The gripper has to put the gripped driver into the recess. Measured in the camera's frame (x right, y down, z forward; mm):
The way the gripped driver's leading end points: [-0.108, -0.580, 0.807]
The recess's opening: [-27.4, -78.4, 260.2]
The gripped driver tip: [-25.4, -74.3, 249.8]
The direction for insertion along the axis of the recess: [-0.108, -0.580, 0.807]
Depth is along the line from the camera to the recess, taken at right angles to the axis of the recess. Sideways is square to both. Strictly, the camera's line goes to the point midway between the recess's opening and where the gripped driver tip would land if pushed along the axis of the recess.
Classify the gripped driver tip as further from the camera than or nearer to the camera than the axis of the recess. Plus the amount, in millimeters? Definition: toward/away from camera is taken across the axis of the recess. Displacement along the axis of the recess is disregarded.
3 mm nearer
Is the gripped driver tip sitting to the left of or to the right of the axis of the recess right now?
right
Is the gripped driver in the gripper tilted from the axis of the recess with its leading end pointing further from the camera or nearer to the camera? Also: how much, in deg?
0°
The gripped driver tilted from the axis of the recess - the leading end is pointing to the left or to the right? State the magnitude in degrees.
0°
